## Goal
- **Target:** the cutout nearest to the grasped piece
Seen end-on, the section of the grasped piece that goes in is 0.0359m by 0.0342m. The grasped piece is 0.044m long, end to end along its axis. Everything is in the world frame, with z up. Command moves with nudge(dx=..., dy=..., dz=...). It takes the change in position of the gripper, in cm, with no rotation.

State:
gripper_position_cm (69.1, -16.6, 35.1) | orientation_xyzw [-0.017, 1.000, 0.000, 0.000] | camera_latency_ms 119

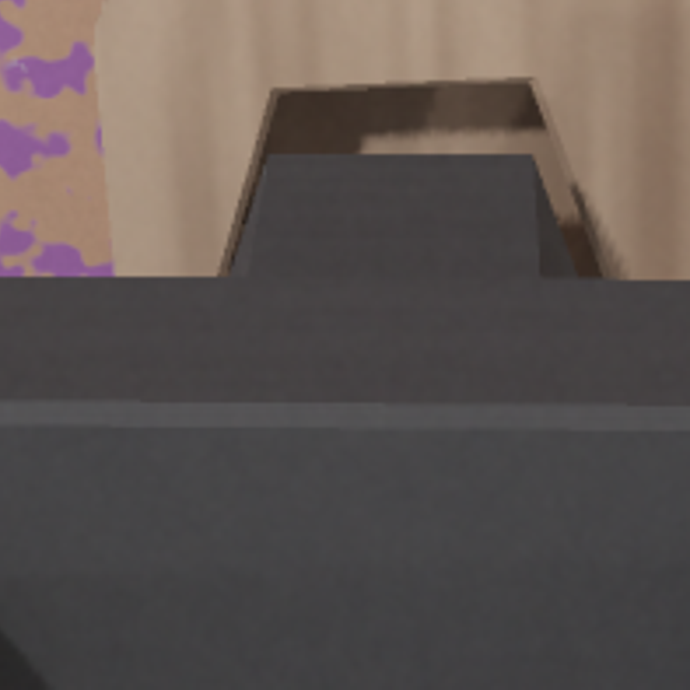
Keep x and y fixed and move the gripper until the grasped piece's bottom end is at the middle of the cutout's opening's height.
nudge(dx=0.0, dy=0.0, dz=-0.8)
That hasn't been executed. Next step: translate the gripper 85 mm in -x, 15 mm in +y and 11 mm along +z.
nudge(dx=-8.5, dy=1.5, dz=1.1)
